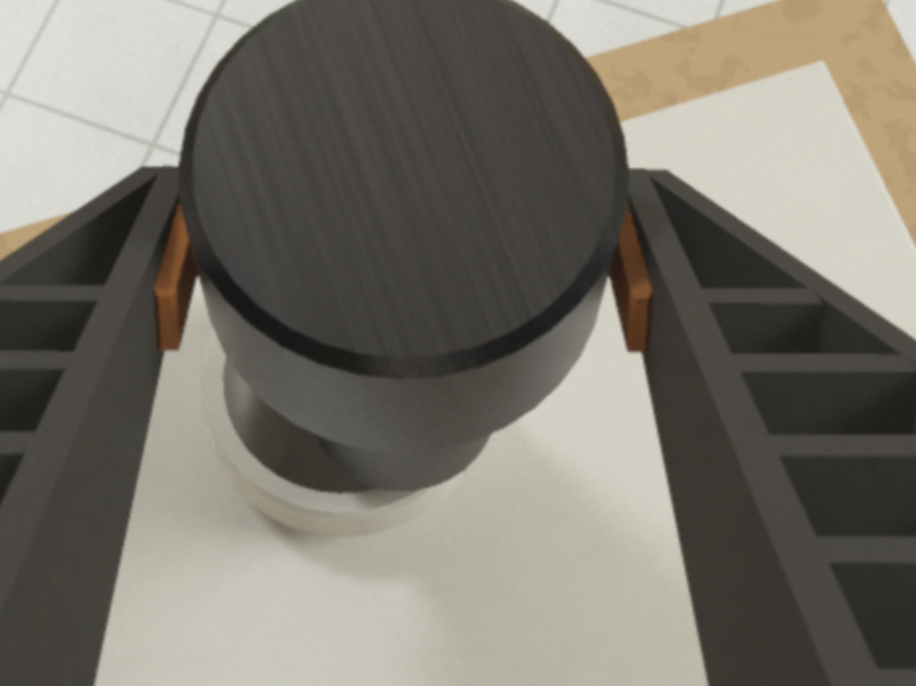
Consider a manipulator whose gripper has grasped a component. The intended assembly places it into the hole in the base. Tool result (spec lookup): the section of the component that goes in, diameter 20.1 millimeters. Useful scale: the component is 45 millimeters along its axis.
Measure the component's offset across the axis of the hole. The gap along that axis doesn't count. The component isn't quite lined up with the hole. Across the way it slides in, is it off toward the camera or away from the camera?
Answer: toward
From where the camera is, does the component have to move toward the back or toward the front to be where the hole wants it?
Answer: back
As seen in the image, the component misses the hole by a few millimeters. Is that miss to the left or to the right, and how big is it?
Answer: To the right, 5.0 mm
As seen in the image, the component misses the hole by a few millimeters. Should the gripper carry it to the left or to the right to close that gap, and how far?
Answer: To the left, 5.0 mm
